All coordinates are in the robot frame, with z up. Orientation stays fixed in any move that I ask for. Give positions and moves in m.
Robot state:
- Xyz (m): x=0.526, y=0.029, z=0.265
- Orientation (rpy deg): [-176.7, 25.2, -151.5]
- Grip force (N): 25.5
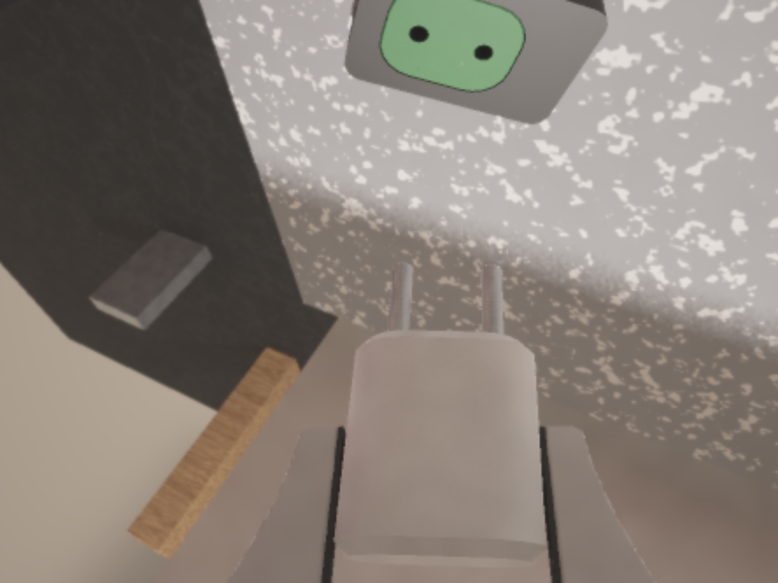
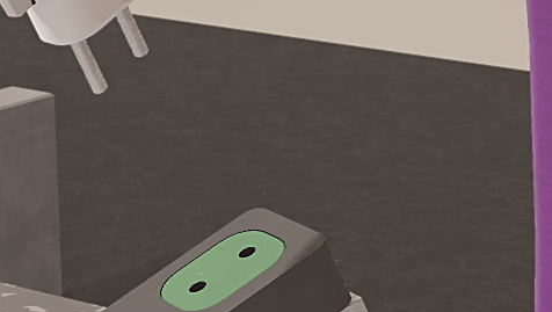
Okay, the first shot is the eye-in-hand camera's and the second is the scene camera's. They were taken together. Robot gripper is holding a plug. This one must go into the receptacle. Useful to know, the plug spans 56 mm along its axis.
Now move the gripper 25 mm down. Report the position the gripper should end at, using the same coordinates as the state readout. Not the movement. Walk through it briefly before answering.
Now at x=0.526, y=0.029, z=0.265
Move by x=0.000, y=0.000, z=-0.025
x: 0.526 + 0.000 = 0.526
y: 0.029 + 0.000 = 0.029
z: 0.265 - 0.025 = 0.240
Answer: x=0.526, y=0.029, z=0.240
